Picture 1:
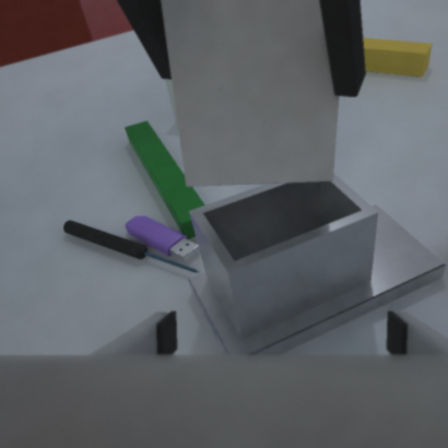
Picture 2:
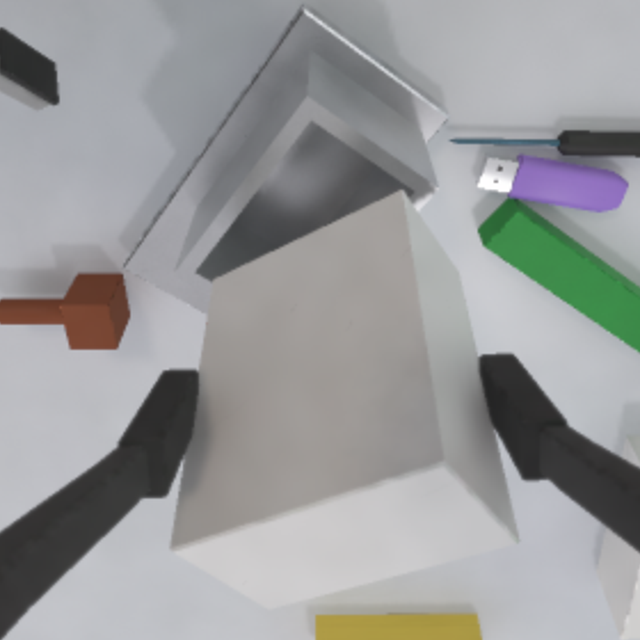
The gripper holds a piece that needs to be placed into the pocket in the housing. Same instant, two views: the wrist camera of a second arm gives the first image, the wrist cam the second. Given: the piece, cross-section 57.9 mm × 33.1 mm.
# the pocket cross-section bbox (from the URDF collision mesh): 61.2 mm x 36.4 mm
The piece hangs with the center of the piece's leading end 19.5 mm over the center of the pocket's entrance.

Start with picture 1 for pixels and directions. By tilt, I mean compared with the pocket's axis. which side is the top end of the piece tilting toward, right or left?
right
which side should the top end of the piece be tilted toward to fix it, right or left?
left
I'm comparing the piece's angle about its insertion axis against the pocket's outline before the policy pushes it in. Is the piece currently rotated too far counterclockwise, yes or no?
No.
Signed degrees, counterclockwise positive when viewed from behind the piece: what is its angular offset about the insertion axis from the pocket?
-22
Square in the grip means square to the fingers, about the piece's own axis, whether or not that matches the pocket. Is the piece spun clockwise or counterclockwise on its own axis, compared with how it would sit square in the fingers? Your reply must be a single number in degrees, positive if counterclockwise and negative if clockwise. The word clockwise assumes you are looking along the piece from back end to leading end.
29
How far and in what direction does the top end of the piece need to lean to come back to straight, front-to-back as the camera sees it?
9° toward the camera
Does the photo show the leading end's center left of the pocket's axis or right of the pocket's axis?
Left
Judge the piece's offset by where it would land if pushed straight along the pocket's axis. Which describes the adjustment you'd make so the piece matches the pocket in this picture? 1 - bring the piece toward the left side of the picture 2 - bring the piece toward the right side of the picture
2
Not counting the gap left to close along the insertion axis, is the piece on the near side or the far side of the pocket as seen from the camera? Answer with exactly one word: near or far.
far
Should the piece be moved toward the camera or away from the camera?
toward the camera
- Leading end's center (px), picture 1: (258, 167)
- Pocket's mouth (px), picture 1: (281, 211)
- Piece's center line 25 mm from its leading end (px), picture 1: (256, 107)
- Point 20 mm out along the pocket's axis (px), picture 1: (278, 173)
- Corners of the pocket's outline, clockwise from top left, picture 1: (202, 213), (319, 171), (362, 210), (234, 261)
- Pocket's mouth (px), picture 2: (300, 233)
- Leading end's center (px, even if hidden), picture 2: (335, 274)
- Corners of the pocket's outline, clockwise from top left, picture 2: (311, 120), (415, 191), (292, 328), (194, 272)
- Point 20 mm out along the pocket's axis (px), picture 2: (298, 271)
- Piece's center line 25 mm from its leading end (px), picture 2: (337, 346)
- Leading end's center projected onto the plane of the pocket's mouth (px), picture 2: (335, 237)
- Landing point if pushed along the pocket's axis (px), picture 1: (262, 204)
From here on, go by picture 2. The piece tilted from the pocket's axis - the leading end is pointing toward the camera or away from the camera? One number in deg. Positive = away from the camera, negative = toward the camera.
-10
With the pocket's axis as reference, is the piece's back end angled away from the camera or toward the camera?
Away
